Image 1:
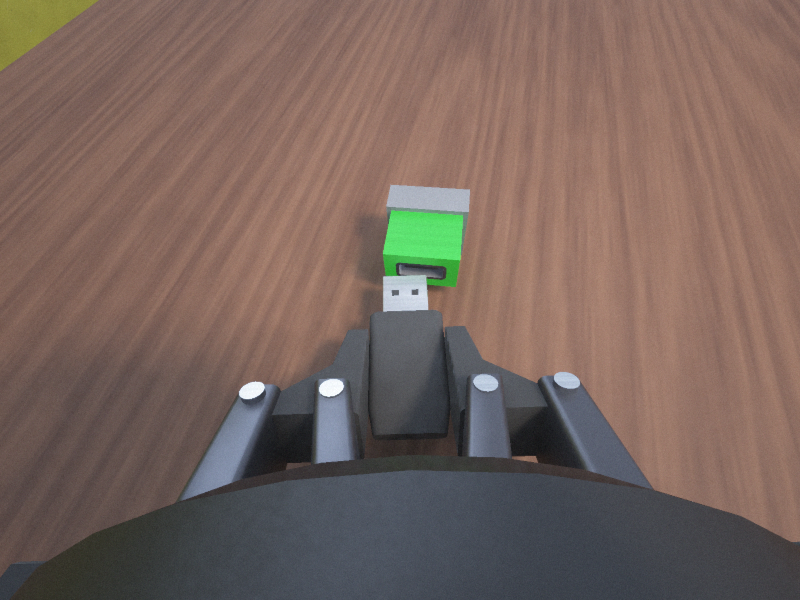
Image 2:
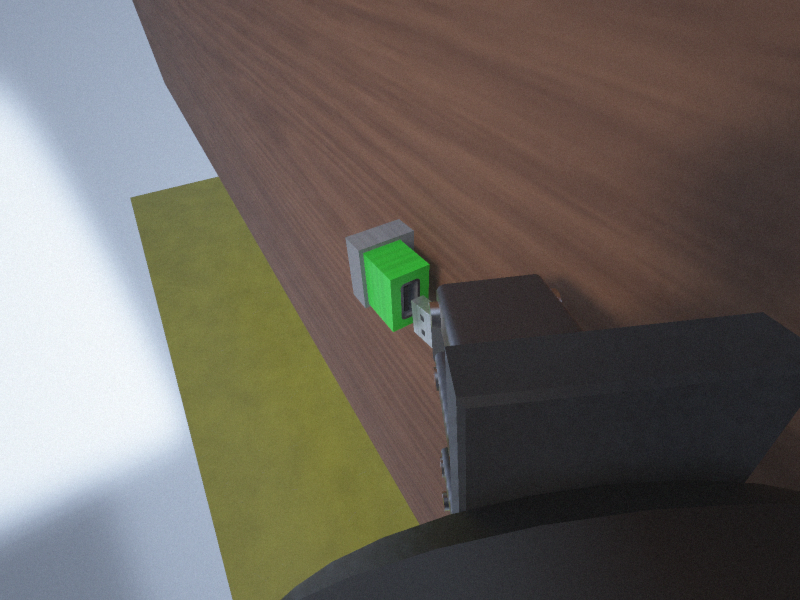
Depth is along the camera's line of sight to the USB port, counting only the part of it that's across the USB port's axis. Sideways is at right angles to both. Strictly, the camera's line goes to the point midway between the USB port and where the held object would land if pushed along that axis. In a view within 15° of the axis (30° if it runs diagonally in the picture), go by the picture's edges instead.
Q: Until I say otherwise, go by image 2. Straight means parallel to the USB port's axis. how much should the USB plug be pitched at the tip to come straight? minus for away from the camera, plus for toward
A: +8°

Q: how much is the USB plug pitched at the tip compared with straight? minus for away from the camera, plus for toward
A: -8°

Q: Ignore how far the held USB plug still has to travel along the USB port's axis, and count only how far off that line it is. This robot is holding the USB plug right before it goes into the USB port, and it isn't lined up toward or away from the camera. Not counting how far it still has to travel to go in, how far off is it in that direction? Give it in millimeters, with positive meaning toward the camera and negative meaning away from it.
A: -4.3 mm
